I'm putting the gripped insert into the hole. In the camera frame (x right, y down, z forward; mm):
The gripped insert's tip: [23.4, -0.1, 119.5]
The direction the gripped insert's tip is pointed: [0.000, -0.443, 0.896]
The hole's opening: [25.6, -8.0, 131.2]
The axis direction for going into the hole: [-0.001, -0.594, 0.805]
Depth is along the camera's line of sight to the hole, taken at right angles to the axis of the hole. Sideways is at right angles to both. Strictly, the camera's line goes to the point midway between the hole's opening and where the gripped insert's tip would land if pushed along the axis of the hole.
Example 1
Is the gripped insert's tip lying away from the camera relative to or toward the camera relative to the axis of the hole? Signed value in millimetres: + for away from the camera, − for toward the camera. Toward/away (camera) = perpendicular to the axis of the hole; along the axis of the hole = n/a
-1.3

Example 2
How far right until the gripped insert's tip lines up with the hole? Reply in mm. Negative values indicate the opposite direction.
1.9

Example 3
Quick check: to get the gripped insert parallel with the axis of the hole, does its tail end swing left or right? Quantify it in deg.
left, 3.2 degrees

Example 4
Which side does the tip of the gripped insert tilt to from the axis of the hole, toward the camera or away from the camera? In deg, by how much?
away, 9.6 degrees
